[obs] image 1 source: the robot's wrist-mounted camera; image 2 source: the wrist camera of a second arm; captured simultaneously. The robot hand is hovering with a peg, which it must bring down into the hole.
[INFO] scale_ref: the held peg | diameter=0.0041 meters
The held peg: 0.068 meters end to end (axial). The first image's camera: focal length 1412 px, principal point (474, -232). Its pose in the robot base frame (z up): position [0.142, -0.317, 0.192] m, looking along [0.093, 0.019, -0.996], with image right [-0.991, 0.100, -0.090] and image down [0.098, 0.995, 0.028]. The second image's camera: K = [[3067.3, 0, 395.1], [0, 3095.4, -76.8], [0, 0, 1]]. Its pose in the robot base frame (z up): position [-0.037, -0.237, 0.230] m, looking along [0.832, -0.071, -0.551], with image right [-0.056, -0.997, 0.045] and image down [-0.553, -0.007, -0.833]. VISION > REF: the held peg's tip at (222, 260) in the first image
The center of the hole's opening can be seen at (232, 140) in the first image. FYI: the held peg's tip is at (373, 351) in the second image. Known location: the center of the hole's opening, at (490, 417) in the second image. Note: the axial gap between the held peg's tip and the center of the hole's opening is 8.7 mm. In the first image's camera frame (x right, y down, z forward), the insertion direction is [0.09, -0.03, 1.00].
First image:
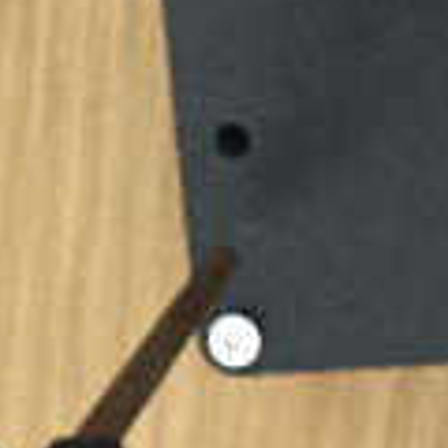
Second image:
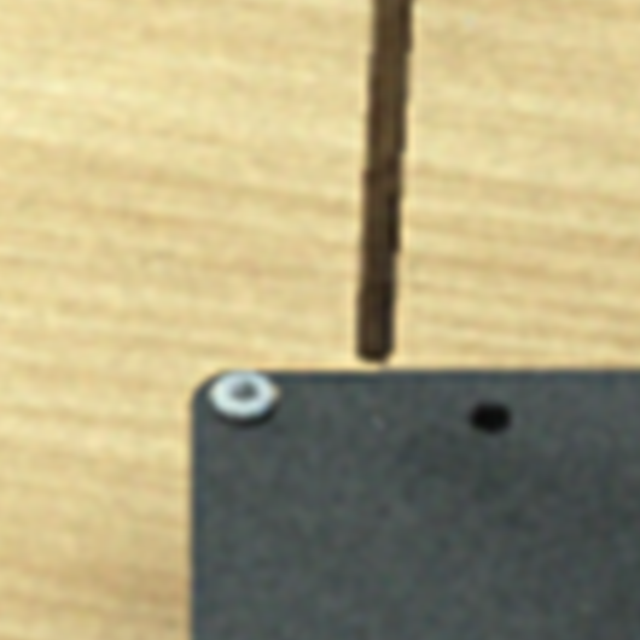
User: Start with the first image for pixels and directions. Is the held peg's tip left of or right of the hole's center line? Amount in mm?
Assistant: Right, 1.0 mm
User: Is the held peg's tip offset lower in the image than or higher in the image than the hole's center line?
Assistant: Lower
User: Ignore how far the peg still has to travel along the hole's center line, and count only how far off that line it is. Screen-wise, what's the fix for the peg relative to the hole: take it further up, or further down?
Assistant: Take it further up on the screen.
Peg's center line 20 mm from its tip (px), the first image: (173, 331)
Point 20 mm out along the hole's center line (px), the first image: (186, 191)
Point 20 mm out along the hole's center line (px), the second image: (502, 263)
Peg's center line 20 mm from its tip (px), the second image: (382, 191)
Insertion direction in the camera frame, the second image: [-0.04, 0.83, 0.55]
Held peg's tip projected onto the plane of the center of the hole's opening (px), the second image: (370, 416)
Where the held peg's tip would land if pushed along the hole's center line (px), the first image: (240, 235)
